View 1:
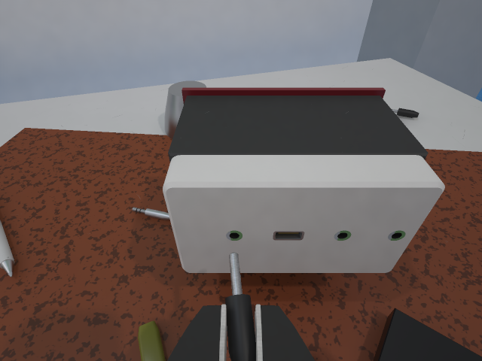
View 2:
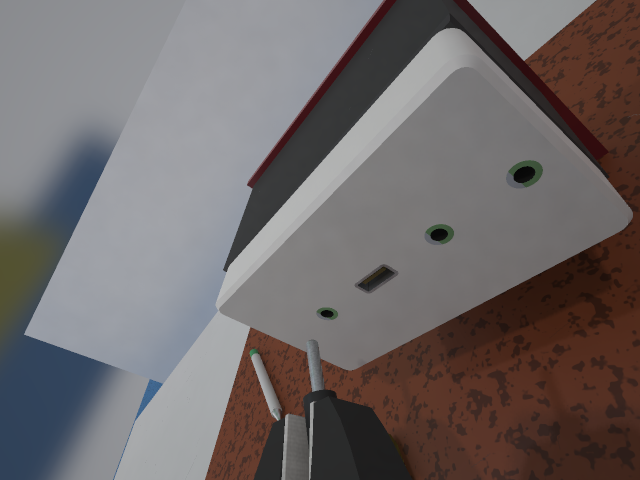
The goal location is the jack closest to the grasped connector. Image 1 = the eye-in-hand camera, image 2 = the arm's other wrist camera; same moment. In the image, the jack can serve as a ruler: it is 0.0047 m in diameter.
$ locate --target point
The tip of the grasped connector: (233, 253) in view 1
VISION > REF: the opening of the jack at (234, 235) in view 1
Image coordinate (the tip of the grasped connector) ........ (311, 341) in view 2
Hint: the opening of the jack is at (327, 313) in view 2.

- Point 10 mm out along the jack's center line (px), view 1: (233, 253)
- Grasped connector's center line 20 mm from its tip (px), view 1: (238, 303)
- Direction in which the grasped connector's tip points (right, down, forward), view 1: [-0.11, -0.80, 0.59]
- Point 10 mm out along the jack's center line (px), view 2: (324, 338)
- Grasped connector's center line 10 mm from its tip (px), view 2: (315, 370)
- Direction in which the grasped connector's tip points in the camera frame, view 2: [-0.15, -0.71, 0.68]
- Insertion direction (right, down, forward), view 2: [0.09, -0.69, 0.72]
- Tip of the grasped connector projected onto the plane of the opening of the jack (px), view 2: (315, 308)
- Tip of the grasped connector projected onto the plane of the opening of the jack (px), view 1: (233, 228)

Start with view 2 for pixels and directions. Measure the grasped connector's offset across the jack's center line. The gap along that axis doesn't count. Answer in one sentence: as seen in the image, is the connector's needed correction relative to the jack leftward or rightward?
Its needed correction is rightward.

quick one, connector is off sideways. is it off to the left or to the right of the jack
to the left

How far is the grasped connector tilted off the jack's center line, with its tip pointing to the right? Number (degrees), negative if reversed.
-14

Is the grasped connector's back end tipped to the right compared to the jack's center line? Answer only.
Yes

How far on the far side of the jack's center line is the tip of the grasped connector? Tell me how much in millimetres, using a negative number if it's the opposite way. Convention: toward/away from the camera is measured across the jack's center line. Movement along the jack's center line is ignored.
-2.7

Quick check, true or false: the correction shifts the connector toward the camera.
False
